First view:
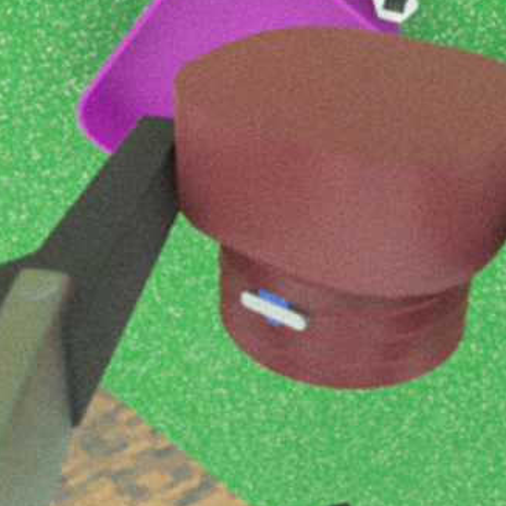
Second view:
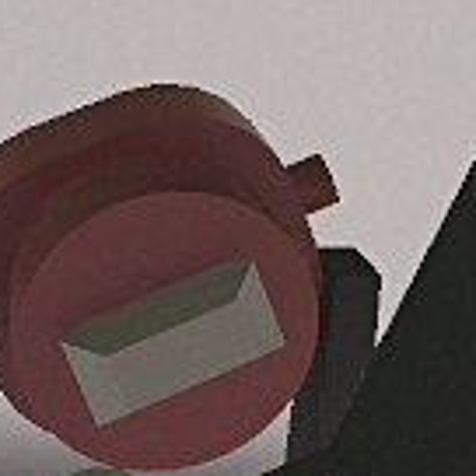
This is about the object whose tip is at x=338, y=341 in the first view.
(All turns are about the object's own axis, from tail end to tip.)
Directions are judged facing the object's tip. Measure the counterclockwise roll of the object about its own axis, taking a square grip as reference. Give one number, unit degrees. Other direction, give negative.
26.4

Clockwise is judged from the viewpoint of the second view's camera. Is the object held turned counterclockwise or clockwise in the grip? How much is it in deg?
counterclockwise, 26.4°

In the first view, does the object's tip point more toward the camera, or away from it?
away
